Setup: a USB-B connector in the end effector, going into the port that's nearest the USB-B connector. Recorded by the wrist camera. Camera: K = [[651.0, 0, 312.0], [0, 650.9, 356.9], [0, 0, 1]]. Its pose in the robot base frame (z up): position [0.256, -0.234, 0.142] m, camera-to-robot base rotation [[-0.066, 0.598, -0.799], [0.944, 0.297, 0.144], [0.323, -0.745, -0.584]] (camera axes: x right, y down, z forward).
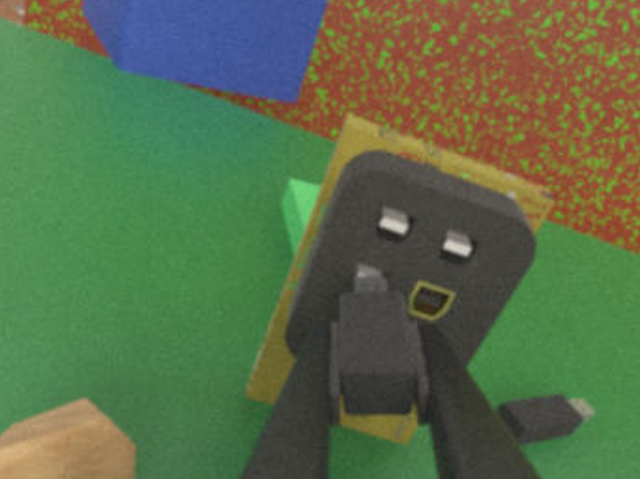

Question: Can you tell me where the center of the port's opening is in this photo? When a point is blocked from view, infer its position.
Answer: (368, 281)
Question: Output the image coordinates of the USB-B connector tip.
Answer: (369, 288)
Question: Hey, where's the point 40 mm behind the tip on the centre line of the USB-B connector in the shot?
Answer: (376, 376)
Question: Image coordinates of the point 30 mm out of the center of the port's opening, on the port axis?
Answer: (368, 349)
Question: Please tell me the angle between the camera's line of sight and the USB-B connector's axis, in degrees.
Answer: 27°
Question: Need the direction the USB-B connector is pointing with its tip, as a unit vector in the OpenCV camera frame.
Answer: [0.04, -0.54, 0.84]
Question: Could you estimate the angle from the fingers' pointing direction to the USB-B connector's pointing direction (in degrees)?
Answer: 0°
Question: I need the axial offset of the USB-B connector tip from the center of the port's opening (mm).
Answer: 2.3 mm
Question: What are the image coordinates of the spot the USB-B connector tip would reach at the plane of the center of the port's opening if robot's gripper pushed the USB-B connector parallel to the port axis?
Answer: (369, 284)
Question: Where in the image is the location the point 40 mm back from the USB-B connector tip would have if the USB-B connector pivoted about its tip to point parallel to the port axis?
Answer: (370, 387)
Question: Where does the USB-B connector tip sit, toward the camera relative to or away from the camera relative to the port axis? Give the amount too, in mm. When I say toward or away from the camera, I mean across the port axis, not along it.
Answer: Away, 0.7 mm
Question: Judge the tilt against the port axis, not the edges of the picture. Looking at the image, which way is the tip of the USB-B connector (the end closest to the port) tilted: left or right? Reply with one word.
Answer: left
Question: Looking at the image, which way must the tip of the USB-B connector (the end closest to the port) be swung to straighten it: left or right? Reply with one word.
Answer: right
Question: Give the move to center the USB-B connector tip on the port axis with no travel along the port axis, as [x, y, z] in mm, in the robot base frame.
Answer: [0.0, -0.5, 0.6]
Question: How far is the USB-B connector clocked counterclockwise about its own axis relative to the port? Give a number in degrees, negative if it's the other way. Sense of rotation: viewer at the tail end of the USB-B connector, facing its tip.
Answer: 21
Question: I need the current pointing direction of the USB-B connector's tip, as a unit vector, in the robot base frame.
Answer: [-1.00, 0.00, -0.08]
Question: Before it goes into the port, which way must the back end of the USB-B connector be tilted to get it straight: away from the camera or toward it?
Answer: The back end must be tilted 4° away from the camera.
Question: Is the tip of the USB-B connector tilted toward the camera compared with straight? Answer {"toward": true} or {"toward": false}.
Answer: {"toward": false}
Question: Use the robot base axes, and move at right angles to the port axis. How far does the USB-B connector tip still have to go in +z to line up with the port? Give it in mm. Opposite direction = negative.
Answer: 0.6
